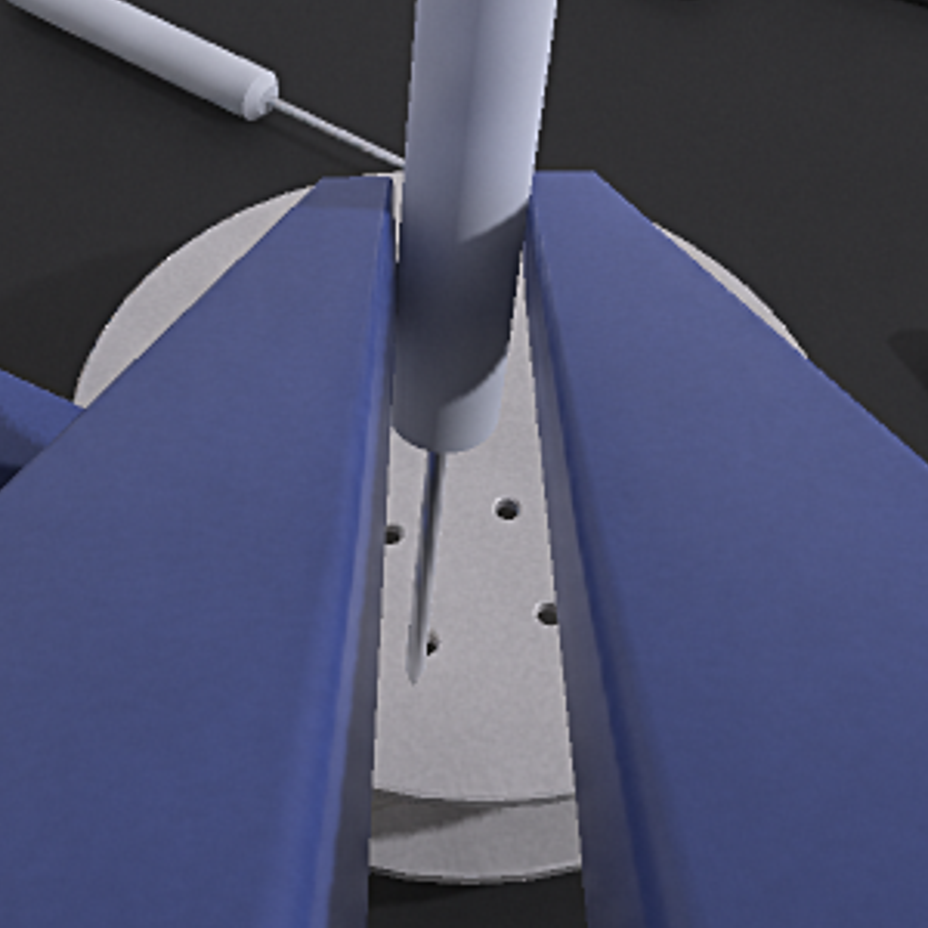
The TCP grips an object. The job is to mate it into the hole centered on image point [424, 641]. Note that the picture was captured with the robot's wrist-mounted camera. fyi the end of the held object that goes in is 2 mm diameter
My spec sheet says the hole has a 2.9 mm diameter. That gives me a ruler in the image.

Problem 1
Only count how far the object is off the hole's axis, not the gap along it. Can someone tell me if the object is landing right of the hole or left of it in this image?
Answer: It's landing left of it.
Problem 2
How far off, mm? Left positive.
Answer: 0.7 mm
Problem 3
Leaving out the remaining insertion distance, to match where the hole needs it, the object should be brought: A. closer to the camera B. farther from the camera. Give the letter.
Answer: B
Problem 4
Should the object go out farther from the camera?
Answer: Yes
